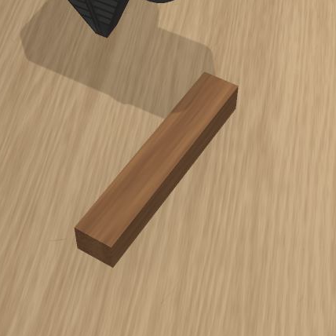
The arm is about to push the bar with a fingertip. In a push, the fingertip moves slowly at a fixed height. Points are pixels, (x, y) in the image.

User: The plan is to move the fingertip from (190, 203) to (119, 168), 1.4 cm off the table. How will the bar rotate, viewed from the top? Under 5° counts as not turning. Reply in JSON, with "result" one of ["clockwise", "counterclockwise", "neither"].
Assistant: {"result": "clockwise"}
